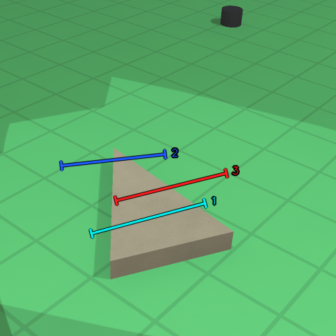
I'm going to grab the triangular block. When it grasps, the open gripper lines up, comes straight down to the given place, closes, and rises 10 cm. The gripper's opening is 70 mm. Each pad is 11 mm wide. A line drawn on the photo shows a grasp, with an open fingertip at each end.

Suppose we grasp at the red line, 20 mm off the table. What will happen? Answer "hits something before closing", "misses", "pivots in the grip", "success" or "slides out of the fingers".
misses
